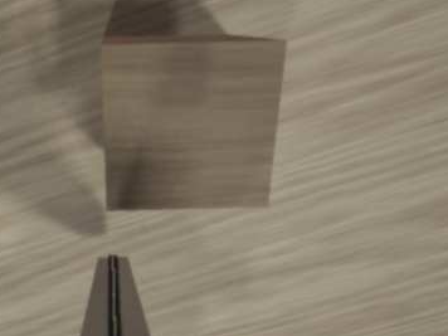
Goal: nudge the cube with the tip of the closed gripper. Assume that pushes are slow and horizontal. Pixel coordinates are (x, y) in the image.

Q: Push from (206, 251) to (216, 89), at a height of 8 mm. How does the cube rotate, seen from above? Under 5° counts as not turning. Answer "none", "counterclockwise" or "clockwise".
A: counterclockwise
